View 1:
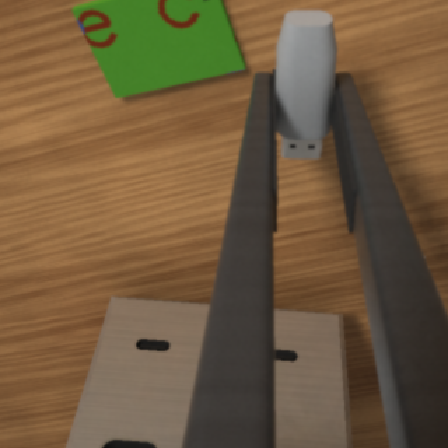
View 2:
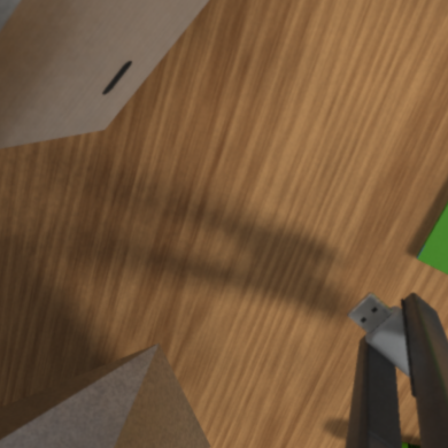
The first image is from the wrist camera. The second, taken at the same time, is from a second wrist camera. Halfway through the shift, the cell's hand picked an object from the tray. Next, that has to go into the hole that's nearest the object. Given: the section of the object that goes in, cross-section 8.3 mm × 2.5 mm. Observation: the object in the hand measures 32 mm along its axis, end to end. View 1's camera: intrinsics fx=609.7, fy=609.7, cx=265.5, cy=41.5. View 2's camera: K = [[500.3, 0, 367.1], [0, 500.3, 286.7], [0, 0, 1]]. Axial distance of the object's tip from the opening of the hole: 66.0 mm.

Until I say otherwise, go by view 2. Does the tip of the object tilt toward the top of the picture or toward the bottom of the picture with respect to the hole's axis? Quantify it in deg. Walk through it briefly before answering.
Tip at (358, 303)
10 mm back along its center line: (389, 330)
If it were straight, that would be at (388, 331)
The difference has a component of 2.1 px toward the top of the picture
At about 4.3 px/mm, that's 2.1 / 4.3 = 0.5 mm
Its rear end leans asin(0.5 / 10) = 3° that way, so its tip points toward the bottom of the picture
So: 3 deg down
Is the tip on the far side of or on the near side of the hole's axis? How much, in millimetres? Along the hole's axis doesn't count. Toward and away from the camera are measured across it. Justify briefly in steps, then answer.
View 2: tip at (358, 303), hole at (117, 78)
View 1: tip at (301, 155), hole at (280, 355)
Let g be the gap along the axis, d the offset away from view 2's camera, and s the offset downward in view 2
s ≈ -1.1 mm
In view 2 it looks 63.0 mm out along the axis: 0.95 g + 0.31 d = 63.0
In view 1 it looks 36.3 mm out along the axis: 0.54 g + 0.82 d - 0.2 s = 36.3
Solving: g = 66.2 mm, d = 0.4 mm
So: 0.4 mm to the far side
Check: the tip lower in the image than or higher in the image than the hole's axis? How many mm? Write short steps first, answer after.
Tip at (358, 303), hole at (117, 78)
Gap along the axis ≈ 66.0 mm
Pushed straight in, it lands at (122, 74)
Its miss has a component of 5.8 px toward the top of the picture
Scale that way ≈ 5.2 px/mm
Offset = 5.8 / 5.2 = 1.1 mm
So: 1.1 mm higher
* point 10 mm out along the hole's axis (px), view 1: (283, 330)
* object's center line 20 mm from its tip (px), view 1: (305, 72)
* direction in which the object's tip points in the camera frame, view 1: [-0.01, 0.86, 0.51]
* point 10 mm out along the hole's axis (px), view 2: (158, 117)
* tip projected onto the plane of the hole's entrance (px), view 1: (277, 351)
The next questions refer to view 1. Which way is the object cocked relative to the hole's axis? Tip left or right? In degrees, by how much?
3 deg right
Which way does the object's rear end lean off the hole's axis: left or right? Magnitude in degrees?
3 deg left
